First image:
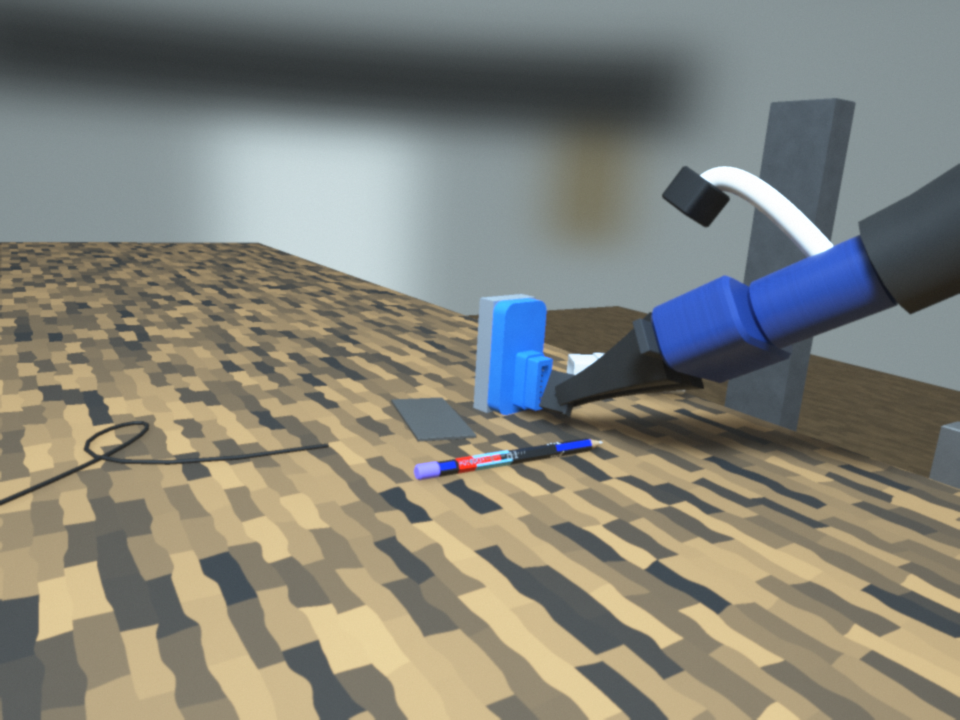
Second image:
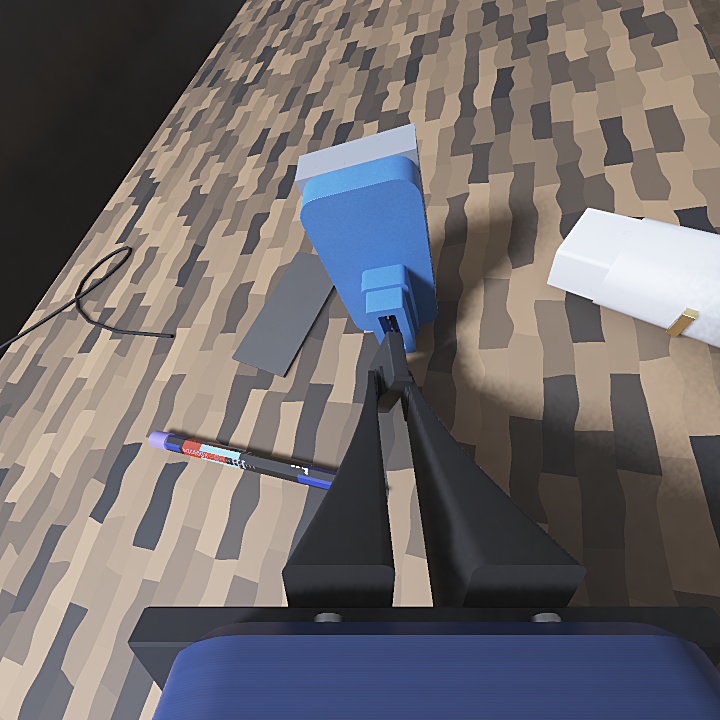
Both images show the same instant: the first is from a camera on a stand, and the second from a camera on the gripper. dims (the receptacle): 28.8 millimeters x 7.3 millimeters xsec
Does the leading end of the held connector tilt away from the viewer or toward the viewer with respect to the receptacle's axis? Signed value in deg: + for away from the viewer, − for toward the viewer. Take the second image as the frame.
3
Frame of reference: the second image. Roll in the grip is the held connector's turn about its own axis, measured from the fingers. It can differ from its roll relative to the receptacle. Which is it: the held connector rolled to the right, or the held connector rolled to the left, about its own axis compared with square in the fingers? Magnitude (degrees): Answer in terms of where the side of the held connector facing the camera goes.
13° right
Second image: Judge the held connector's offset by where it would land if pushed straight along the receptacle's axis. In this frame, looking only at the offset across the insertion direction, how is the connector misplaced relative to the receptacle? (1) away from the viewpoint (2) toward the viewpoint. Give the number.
1
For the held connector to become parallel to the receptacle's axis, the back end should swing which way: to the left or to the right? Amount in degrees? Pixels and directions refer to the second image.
6° left
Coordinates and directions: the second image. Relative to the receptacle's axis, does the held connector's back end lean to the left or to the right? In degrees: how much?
6° right
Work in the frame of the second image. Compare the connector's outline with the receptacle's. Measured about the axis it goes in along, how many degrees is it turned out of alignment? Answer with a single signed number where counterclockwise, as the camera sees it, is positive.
-30 degrees
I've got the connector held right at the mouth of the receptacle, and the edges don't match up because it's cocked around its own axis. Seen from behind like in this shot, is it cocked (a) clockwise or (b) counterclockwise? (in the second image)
a
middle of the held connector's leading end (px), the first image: (547, 389)
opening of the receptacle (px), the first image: (543, 384)
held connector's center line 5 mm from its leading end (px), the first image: (552, 390)
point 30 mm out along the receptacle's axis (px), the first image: (575, 395)
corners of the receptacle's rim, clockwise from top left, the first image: (541, 366), (548, 365), (545, 402), (538, 404)
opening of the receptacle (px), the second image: (393, 334)
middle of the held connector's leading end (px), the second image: (384, 350)
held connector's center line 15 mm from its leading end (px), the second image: (388, 380)
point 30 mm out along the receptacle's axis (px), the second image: (394, 397)
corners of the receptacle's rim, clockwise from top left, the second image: (377, 317), (395, 314), (406, 348), (391, 350)
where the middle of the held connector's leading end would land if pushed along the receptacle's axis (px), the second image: (384, 336)
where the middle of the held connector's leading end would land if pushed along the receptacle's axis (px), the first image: (539, 386)
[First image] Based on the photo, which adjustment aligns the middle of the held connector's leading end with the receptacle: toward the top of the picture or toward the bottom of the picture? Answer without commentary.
up
